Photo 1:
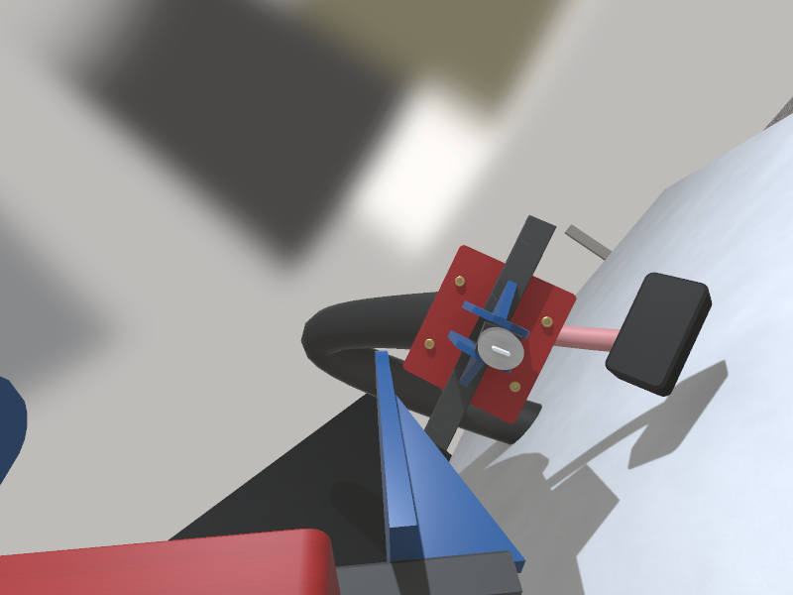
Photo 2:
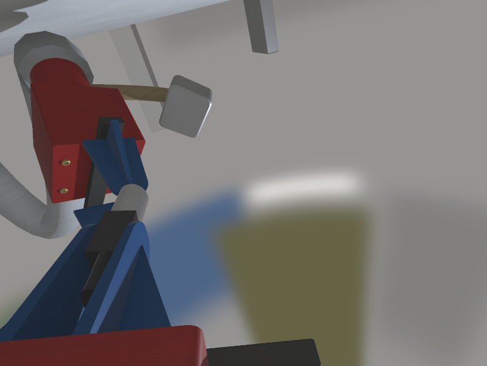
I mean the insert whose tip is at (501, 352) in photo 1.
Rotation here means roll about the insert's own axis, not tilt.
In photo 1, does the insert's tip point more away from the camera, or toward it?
Toward
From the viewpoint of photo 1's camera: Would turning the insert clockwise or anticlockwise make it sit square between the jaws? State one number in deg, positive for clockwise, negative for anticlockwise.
5
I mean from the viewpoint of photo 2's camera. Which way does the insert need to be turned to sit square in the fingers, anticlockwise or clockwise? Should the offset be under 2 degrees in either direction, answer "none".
Anticlockwise
